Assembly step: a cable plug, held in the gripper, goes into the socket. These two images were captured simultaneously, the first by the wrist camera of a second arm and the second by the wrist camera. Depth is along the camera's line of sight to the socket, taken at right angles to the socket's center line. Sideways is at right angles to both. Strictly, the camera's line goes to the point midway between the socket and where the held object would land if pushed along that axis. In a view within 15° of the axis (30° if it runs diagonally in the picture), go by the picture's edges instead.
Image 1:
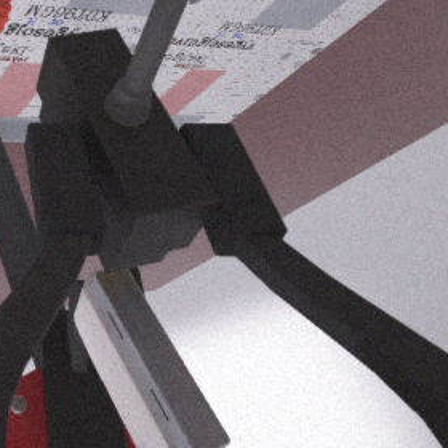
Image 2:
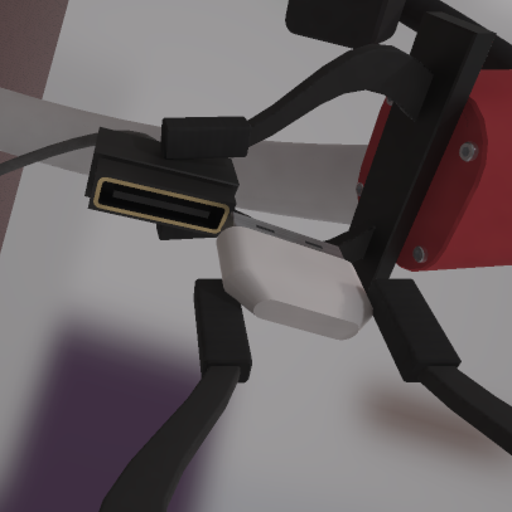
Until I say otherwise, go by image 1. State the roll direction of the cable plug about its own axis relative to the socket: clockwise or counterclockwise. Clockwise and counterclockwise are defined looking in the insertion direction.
Clockwise

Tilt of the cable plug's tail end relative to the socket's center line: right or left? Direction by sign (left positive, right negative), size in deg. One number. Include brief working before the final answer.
Leading end at (157, 350)
20 mm back along its center line: (134, 385)
If it were straight, that would be at (126, 385)
The difference has a component of 8.0 px right
At about 5.78 px/mm, that's 8.0 / 5.78 = 1.4 mm
Its tail end leans asin(1.4 / 20) = 4° that way, so its leading end points left
So: -4

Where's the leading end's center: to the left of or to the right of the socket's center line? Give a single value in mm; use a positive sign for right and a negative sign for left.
23.8

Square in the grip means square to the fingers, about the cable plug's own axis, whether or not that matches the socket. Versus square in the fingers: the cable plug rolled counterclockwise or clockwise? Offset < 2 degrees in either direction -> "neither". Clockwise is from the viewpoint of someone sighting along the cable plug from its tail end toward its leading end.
Clockwise

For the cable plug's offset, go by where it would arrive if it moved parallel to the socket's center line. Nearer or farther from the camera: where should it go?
farther

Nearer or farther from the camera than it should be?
nearer
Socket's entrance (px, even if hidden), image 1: (94, 182)
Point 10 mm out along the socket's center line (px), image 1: (83, 207)
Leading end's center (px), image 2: (280, 238)
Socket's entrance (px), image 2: (162, 206)
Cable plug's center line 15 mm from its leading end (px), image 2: (293, 279)
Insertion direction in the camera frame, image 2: [0.00, -0.57, 0.82]
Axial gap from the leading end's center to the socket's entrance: 3.9 mm
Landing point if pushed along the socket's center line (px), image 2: (277, 229)
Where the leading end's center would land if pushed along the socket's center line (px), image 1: (163, 342)

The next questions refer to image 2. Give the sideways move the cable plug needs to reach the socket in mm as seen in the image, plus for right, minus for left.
-27.9 mm
